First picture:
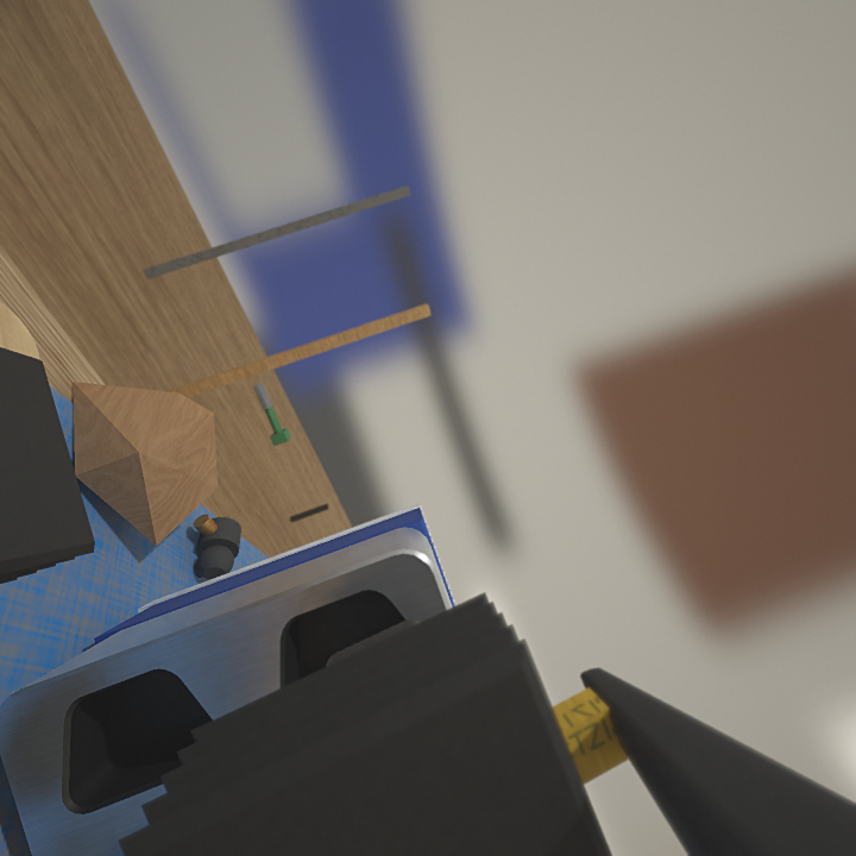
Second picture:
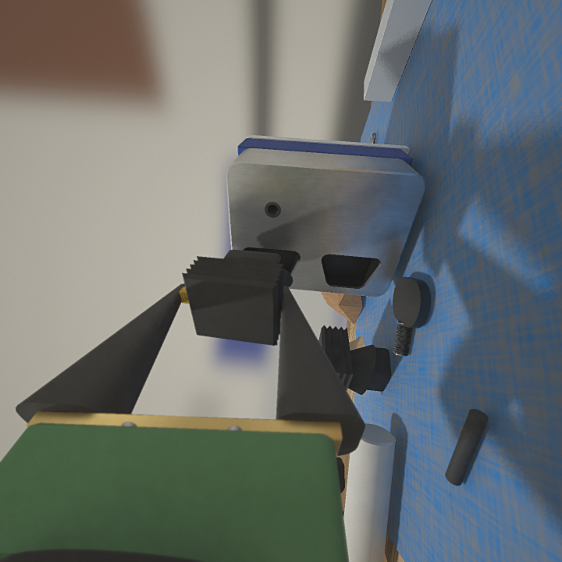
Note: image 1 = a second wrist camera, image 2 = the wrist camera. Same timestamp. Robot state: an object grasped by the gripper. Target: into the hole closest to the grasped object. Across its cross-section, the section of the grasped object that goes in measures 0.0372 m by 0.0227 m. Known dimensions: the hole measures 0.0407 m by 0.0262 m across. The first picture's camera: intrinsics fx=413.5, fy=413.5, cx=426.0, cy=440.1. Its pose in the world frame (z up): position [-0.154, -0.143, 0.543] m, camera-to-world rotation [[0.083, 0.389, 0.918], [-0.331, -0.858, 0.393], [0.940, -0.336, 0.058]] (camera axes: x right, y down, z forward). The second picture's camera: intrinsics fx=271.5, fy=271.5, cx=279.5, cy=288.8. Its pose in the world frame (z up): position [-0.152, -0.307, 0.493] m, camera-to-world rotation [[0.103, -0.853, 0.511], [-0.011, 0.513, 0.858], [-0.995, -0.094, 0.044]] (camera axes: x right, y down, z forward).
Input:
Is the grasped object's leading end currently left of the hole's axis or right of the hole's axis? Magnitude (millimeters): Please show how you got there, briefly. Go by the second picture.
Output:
Leading end at (255, 264), hole at (270, 265)
Gap along the axis ≈ 9.2 mm
Pushed straight in, it lands at (257, 258)
Its miss has a component of 15.0 px left
Scale that way ≈ 1.35 px/mm
Offset = 15.0 / 1.35 = 11.1 mm
Final answer: 11.1 mm left
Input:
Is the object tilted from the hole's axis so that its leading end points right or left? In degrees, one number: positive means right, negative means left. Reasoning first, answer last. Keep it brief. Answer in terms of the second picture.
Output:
Leading end at (255, 264)
50 mm back along its center line: (233, 309)
If it were straight, that would be at (240, 312)
The difference has a component of 7.8 px left
At about 1.79 px/mm, that's 7.8 / 1.79 = 4.4 mm
Its rear end leans asin(4.4 / 50) = 5° that way, so its leading end points right
Final answer: +5
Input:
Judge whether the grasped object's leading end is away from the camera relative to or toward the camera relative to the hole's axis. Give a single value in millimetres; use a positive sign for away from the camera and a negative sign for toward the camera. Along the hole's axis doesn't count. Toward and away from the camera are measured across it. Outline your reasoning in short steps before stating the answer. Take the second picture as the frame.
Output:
The second picture: leading end at (255, 264), hole at (270, 265)
The first picture: leading end at (388, 677), hole at (347, 653)
Let g be the gap along the axis, d the offset away from the second picture's camera, and s the offset to the right in the second picture
s ≈ -11.1 mm
In the second picture it looks 2.0 mm out along the axis: 0.55 g + 0.83 d + 0.04 s = 2.0
In the first picture it looks 2.1 mm out along the axis: 0.43 g - 0.81 d + 0.39 s = 2.1
Solving: g = 9.1 mm, d = -3.1 mm
Final answer: -3.1
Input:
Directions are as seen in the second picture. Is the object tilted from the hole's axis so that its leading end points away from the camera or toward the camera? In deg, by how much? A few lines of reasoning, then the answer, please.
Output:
Leading end at (255, 264)
50 mm back along its center line: (233, 309)
If it were straight, that would be at (240, 312)
The difference has a component of 1.2 px toward the camera
At about 1.28 px/mm, that's 1.2 / 1.28 = 0.9 mm
Its rear end leans asin(0.9 / 50) = 1° that way, so its leading end points away from the camera
Final answer: 1° away
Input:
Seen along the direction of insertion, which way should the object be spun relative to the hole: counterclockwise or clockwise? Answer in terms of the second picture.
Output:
It should be spun clockwise.
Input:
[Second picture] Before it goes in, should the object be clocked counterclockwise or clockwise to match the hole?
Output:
clockwise
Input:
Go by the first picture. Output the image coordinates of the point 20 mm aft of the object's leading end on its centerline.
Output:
(392, 730)
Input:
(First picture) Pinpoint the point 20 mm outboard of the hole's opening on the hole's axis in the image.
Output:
(333, 696)
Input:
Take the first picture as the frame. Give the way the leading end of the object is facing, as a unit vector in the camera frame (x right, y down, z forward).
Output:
[-0.13, 0.04, 0.99]
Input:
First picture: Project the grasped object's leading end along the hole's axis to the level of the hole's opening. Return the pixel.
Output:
(390, 659)
